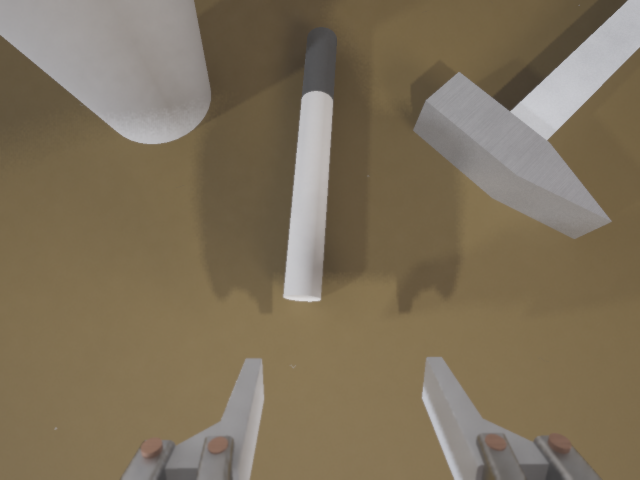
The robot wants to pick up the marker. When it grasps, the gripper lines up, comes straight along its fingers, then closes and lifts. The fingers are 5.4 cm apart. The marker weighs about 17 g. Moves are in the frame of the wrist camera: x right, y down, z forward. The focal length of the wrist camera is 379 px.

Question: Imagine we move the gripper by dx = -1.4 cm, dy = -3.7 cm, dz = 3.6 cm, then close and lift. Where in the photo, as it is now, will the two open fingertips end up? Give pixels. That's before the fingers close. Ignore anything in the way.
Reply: [242, 262] and [367, 262]

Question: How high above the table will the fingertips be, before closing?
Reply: 1.2 cm

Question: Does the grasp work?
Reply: Yes
